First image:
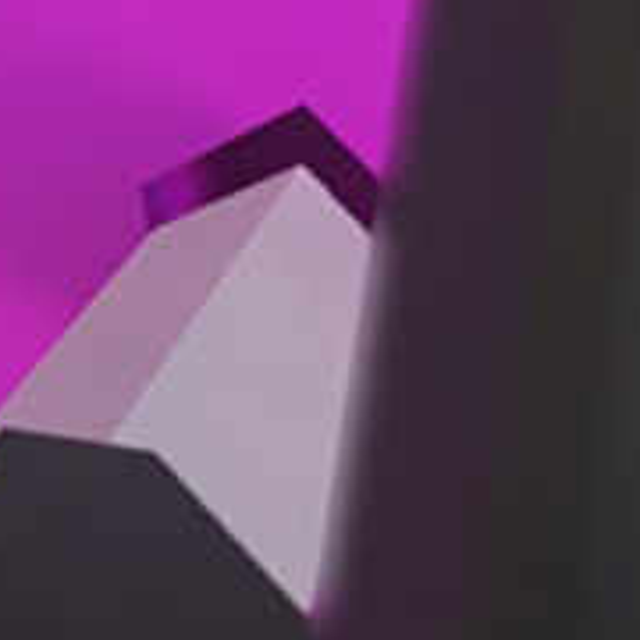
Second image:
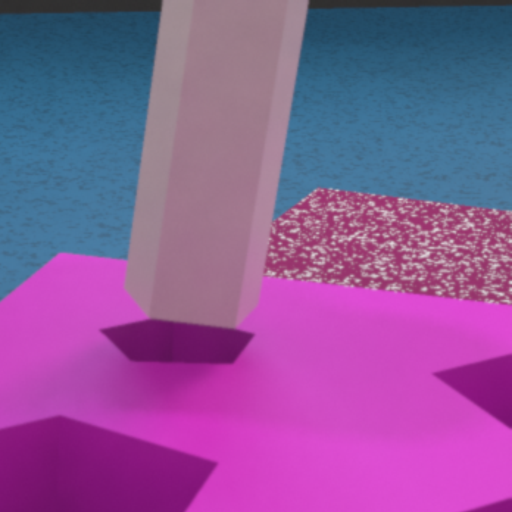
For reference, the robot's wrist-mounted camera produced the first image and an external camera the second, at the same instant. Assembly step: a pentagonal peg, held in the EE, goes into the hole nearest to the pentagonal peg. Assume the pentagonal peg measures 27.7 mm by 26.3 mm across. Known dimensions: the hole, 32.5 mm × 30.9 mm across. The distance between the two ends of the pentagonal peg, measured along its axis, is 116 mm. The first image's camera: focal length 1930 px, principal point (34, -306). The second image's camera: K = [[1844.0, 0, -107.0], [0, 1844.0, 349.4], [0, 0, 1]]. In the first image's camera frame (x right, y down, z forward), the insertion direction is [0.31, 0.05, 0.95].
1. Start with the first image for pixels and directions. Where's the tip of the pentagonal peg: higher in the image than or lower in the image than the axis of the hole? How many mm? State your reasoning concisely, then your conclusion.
Tip at (281, 306), hole at (284, 266)
Gap along the axis ≈ 7.7 mm
Pushed straight in, it lands at (295, 287)
Its miss has a component of 20.7 px down in the image
Scale that way ≈ 9.8 px/mm
Offset = 20.7 / 9.8 = 2.1 mm
Final answer: lower, 2.1 mm
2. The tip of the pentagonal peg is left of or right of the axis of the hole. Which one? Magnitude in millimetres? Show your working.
Tip at (281, 306), hole at (284, 266)
Gap along the axis ≈ 7.7 mm
Pushed straight in, it lands at (295, 287)
Its miss has a component of 10.9 px right
Scale that way ≈ 9.61 px/mm
Offset = 10.9 / 9.61 = 1.1 mm
Final answer: right, 1.1 mm
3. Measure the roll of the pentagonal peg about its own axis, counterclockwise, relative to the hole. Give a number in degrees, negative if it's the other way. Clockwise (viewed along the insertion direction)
-2
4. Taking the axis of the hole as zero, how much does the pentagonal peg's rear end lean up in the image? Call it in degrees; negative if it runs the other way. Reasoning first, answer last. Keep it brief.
Tip at (281, 306)
30 mm back along its center line: (210, 427)
If it were straight, that would be at (213, 395)
The difference has a component of 33.1 px down in the image
At about 12.0 px/mm, that's 33.1 / 12.0 = 2.8 mm
Its rear end leans asin(2.8 / 30) = 5° that way, so its tip points up in the image
Final answer: -5
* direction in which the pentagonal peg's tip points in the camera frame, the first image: [0.32, -0.04, 0.95]
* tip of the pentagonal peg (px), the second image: (191, 303)
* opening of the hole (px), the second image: (178, 340)
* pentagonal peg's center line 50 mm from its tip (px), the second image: (227, 63)
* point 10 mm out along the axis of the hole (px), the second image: (180, 293)
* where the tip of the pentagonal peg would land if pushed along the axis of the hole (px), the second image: (189, 339)
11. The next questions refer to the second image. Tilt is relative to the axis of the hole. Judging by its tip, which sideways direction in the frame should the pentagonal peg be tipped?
Right
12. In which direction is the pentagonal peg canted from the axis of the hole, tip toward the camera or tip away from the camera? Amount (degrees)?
away, 1 degree
